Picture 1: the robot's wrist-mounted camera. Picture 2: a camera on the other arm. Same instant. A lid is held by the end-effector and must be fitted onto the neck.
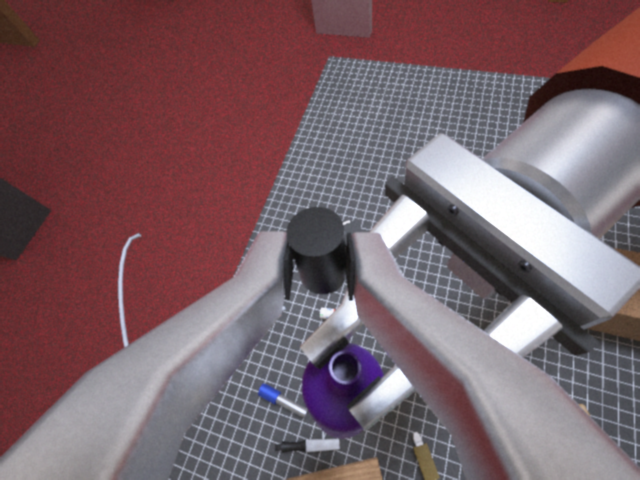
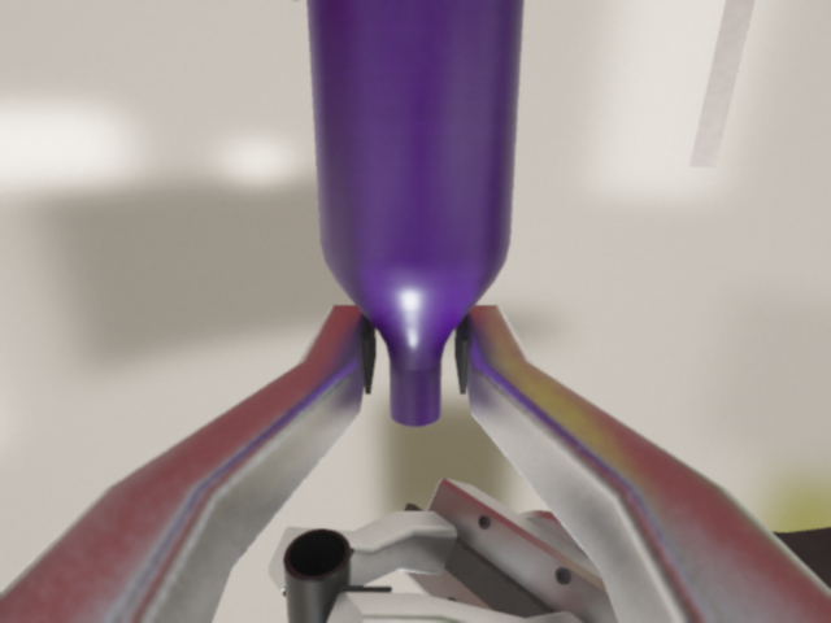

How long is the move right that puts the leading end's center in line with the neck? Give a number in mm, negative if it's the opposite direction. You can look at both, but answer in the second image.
23.1

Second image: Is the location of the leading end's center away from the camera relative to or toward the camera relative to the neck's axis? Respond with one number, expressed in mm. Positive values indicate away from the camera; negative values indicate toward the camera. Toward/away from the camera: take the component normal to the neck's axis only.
-6.6

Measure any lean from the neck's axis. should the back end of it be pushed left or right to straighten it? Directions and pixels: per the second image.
right

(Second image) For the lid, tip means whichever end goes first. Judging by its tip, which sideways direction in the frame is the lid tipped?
Right

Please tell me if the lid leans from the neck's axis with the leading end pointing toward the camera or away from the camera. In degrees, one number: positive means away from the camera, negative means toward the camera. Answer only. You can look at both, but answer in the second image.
-3
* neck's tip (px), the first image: (345,367)
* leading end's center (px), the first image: (323,272)
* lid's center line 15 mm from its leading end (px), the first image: (318,250)
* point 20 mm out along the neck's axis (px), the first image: (346,353)
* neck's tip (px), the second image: (415,414)
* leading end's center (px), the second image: (317,552)
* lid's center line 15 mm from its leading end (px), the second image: (319,602)
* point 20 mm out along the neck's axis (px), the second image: (415,489)
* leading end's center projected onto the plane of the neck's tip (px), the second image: (309,436)
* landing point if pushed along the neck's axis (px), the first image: (325,305)

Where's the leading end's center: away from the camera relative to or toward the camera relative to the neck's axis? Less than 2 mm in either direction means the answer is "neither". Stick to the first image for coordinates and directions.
away
